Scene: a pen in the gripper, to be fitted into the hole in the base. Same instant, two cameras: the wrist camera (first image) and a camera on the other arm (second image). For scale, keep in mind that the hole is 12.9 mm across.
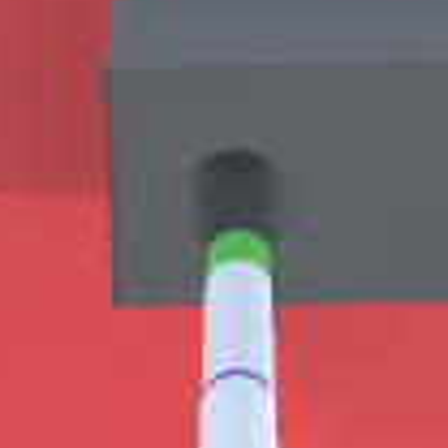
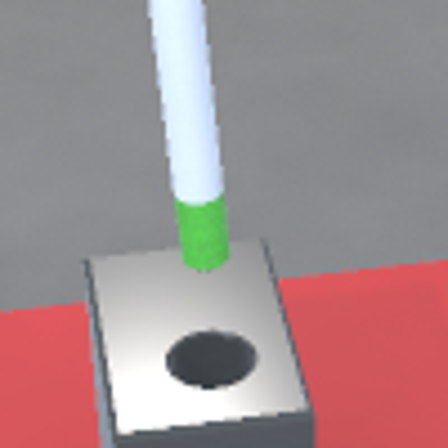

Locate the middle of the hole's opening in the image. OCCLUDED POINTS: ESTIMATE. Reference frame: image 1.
(235, 204)

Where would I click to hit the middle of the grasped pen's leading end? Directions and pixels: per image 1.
(238, 257)

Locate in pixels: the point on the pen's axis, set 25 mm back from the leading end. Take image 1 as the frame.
(238, 326)

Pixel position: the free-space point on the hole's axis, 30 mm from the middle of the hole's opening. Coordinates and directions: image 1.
(235, 293)

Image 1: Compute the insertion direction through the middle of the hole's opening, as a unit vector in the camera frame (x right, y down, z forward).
[-0.02, -0.45, 0.89]

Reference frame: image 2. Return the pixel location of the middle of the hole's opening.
(211, 359)

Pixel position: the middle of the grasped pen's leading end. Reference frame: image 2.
(207, 260)

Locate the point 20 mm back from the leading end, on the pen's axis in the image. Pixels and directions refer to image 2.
(193, 147)

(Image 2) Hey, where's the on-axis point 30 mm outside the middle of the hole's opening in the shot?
(203, 197)

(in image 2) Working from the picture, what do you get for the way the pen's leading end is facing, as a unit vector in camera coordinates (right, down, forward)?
[0.08, 0.78, 0.62]

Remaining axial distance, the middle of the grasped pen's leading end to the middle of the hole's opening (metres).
0.018 m

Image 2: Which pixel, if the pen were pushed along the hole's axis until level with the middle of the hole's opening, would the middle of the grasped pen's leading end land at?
(211, 357)

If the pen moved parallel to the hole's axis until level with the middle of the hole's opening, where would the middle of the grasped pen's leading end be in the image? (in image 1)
(238, 204)

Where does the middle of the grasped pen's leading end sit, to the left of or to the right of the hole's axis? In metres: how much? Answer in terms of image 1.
0.000 m

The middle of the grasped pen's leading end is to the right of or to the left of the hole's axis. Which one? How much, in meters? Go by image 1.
0.000 m

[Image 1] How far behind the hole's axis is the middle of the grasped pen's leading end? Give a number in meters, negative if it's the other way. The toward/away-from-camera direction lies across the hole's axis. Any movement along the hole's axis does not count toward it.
0.000

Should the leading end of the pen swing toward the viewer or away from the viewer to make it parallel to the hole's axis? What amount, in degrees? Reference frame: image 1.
Toward, 3 deg

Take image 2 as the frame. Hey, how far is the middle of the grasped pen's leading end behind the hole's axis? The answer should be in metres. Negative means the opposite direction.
0.000

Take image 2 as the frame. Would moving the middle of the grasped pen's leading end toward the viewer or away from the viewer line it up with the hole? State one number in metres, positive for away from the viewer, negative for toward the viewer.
0.000
